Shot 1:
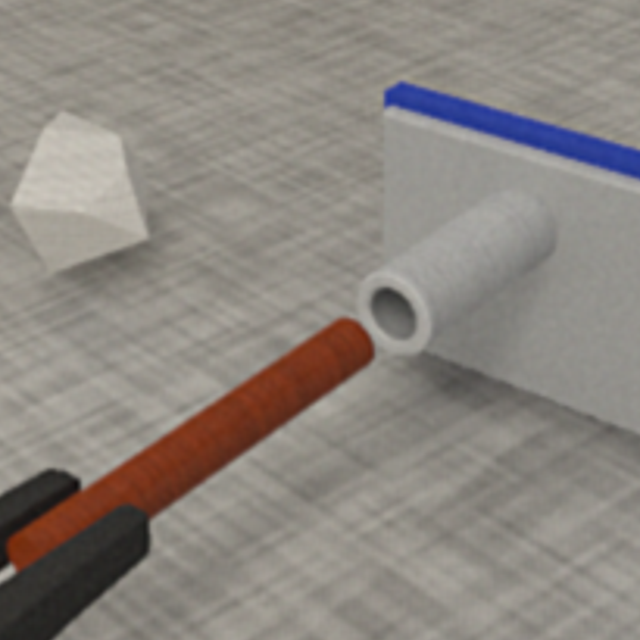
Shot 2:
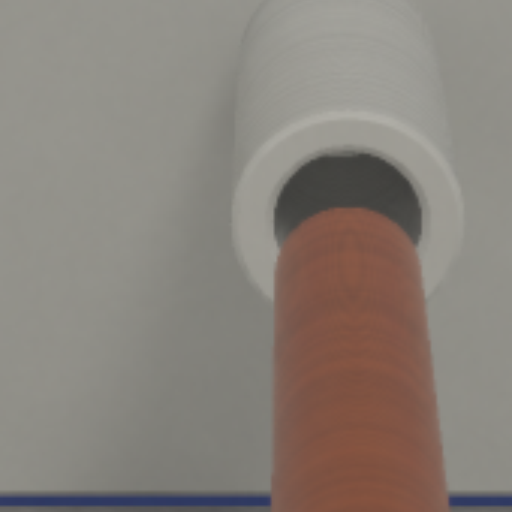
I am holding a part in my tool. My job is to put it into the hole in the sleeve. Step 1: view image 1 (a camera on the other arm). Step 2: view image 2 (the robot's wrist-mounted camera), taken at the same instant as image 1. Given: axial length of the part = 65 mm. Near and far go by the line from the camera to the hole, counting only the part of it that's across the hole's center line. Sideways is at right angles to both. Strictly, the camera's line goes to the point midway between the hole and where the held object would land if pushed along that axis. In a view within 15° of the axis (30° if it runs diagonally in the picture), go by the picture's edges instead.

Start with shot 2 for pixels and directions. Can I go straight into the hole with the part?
Yes. It's lined up and straight, so push it straight in.
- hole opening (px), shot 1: [391, 315]
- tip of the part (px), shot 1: [352, 342]
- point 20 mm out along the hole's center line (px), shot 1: [308, 373]
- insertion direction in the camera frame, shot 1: [0.64, -0.45, 0.63]
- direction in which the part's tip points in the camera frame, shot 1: [0.64, -0.45, 0.62]
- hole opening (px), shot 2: [347, 224]
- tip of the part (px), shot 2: [348, 277]
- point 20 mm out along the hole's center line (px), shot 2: [355, 339]
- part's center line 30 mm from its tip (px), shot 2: [358, 478]
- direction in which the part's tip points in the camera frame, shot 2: [0.00, -0.23, 0.97]
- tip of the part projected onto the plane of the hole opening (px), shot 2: [344, 226]
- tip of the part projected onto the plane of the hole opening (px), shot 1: [390, 315]
